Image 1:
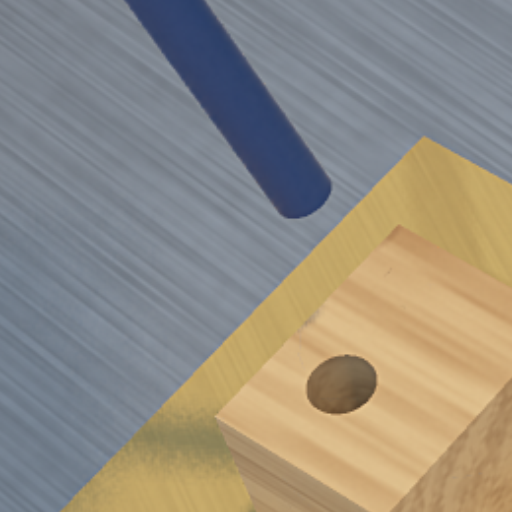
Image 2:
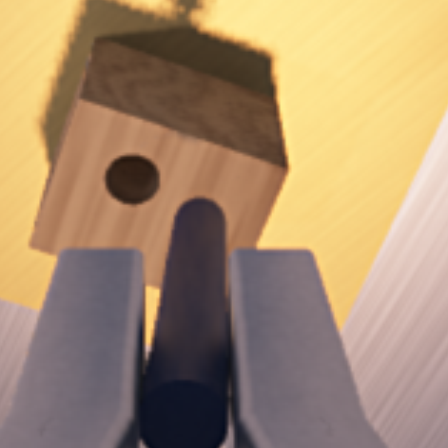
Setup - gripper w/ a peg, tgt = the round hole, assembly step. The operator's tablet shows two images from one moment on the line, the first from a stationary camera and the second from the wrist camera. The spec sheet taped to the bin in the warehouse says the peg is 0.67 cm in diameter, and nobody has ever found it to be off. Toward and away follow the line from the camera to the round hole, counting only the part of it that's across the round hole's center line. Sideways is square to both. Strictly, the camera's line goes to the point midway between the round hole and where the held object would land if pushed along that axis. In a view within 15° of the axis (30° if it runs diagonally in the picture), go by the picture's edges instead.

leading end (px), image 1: [303, 194]
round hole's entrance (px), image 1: [341, 384]
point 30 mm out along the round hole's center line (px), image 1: [280, 222]
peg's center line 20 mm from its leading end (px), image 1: [218, 75]
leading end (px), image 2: [200, 222]
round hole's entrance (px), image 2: [132, 179]
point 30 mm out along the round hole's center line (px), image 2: [121, 275]
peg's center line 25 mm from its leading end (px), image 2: [196, 267]
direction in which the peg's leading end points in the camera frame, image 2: [0.03, -0.32, 0.95]
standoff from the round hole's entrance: 21.6 mm
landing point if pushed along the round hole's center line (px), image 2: [200, 159]
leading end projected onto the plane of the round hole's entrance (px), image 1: [345, 310]
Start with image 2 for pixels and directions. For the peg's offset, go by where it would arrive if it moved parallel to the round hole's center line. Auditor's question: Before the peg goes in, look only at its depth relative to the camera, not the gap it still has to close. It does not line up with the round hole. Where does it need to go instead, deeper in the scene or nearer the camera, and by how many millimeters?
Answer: Deeper in the scene, 3.8 mm
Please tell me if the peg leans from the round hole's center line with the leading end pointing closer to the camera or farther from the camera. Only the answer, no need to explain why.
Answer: farther
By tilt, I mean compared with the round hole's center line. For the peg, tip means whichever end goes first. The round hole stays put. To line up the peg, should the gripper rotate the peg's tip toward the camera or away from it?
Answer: Rotate the tip 14° toward the camera.
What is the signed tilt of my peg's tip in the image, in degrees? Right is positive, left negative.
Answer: 2°
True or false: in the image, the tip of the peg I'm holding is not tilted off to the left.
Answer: True
